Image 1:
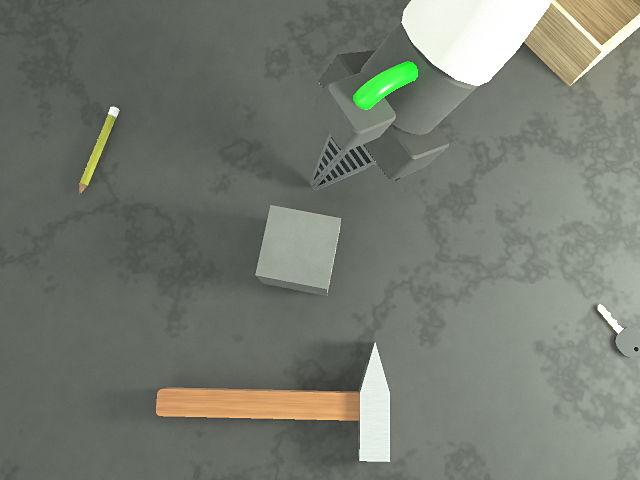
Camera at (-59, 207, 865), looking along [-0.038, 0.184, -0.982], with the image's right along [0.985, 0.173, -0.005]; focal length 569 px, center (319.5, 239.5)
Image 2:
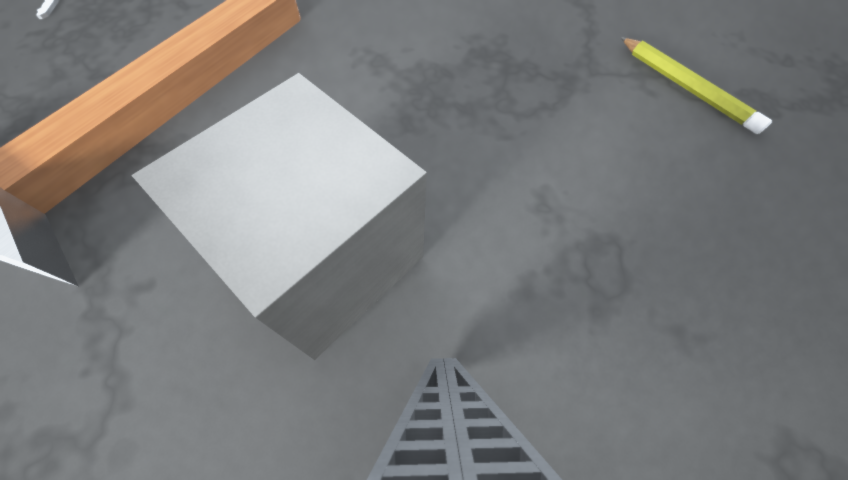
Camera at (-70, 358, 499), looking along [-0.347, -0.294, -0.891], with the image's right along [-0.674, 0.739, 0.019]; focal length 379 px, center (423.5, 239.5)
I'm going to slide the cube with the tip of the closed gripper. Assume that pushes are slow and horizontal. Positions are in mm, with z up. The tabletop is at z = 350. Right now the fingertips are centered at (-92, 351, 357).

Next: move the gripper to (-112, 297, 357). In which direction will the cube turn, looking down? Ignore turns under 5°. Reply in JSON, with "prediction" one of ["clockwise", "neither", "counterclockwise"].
{"prediction": "counterclockwise"}
